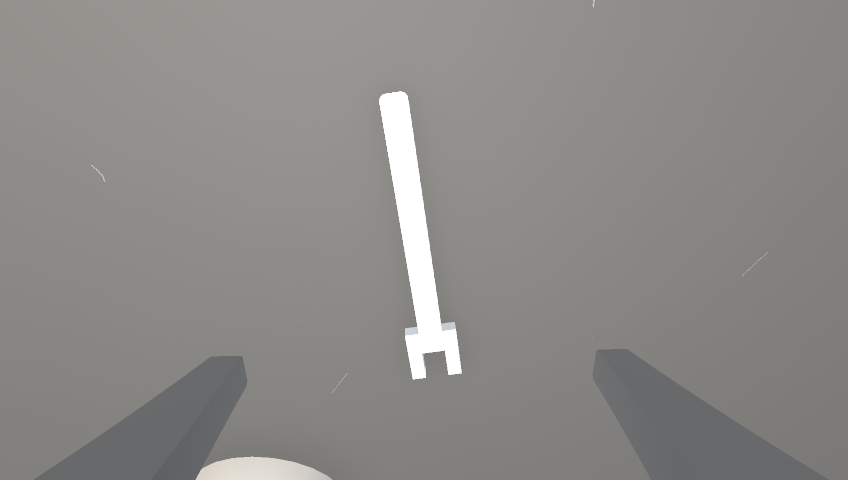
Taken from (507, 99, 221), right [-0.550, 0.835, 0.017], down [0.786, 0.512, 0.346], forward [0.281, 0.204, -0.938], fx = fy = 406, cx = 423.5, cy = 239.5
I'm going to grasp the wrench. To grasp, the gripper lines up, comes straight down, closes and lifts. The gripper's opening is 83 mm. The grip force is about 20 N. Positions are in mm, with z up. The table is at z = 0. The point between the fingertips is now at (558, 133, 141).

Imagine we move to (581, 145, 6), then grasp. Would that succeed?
Yes

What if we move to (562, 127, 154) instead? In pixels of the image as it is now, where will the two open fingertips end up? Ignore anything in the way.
(185, 409) and (585, 401)

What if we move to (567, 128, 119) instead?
(244, 334) and (529, 329)

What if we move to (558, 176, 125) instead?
(402, 401) and (682, 395)

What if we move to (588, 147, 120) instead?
(271, 413) and (538, 407)

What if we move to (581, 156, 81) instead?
(332, 336) and (537, 333)

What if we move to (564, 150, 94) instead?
(333, 317) and (565, 313)

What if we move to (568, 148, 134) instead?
(291, 404) and (601, 398)
